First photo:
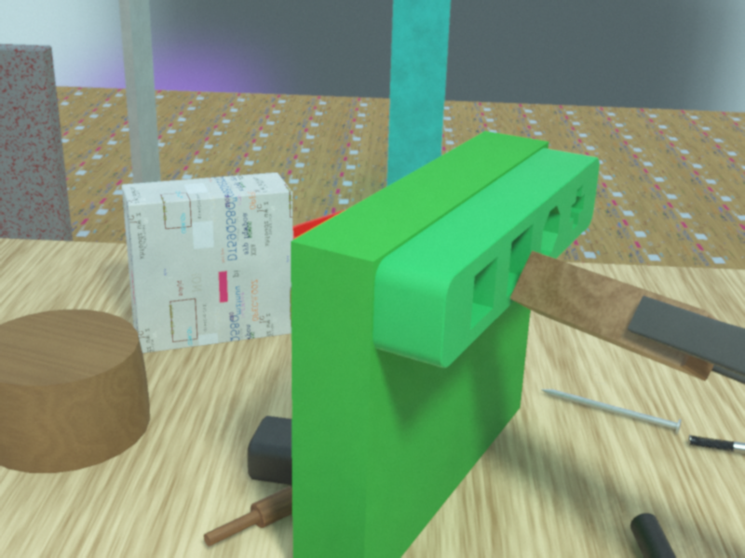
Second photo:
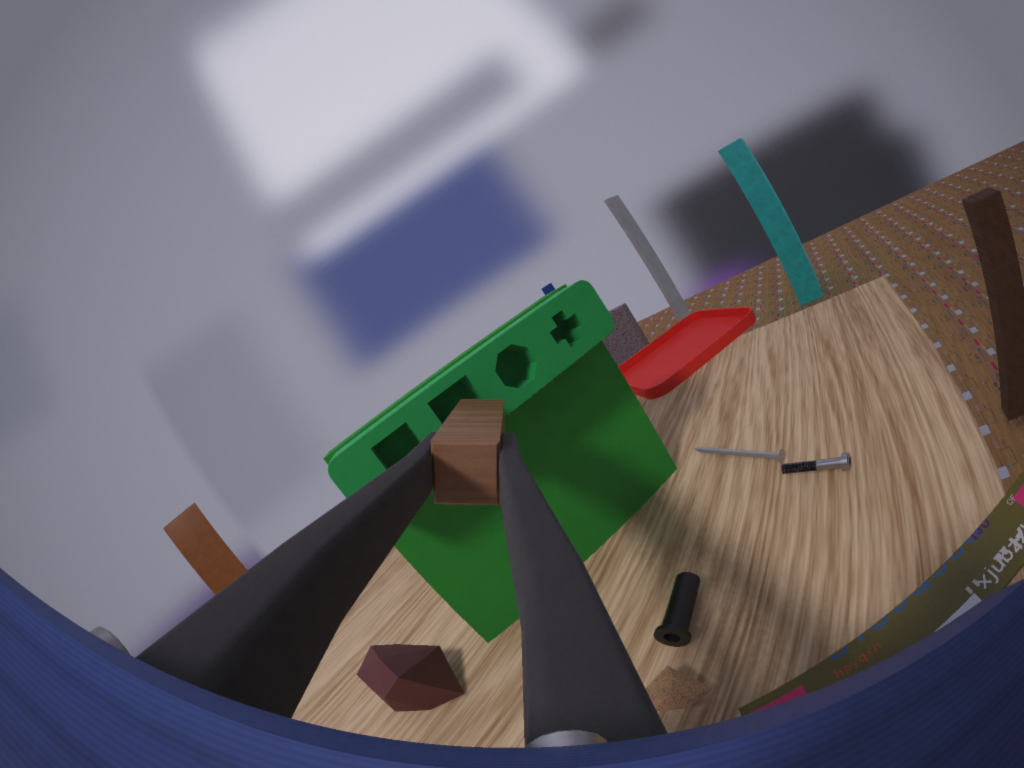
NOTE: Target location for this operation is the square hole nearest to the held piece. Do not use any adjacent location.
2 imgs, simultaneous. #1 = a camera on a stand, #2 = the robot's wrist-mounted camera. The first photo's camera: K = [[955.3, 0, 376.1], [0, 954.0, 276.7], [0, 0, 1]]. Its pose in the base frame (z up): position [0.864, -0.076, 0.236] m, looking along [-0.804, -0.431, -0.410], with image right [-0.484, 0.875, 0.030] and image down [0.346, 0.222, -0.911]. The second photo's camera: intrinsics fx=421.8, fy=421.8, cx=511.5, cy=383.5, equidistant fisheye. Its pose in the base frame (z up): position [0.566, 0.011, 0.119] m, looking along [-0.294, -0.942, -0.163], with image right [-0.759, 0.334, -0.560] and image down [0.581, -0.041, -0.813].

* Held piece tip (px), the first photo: (533, 282)
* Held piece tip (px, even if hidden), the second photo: (482, 419)
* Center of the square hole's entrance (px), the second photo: (460, 408)
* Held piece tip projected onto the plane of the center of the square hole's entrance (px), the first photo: (522, 279)
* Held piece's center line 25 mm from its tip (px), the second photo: (479, 432)
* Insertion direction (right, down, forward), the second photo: [-0.33, 0.04, 0.94]
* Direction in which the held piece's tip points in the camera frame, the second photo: [0.00, -0.13, 0.99]
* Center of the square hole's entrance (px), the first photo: (520, 259)
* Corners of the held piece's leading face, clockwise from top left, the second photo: (463, 400), (502, 400), (502, 438), (464, 438)
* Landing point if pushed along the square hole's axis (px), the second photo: (480, 419)

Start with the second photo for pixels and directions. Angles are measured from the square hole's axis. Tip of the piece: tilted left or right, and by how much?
Right by 19°

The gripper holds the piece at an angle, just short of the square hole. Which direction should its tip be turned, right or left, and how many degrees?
Left, 19 degrees

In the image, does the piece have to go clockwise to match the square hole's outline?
No.

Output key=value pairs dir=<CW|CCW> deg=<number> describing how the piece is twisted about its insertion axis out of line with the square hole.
dir=CW deg=35

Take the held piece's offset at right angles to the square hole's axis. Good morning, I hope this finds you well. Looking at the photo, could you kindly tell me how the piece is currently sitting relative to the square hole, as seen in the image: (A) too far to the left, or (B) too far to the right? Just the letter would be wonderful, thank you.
B

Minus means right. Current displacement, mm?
-10 mm
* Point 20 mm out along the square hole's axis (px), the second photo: (470, 409)

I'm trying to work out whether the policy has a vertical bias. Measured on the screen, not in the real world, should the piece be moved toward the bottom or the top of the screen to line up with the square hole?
Top

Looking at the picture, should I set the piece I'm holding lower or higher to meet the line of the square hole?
higher
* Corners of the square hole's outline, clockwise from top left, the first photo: (511, 241), (533, 223), (527, 276), (506, 297)

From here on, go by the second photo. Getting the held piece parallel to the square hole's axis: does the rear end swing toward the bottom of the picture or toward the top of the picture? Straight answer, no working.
Up
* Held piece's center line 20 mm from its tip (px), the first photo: (572, 296)

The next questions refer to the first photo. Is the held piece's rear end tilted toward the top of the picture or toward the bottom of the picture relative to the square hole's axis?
Down

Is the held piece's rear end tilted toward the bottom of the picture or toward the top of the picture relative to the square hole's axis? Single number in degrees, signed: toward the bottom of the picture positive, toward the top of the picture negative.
6
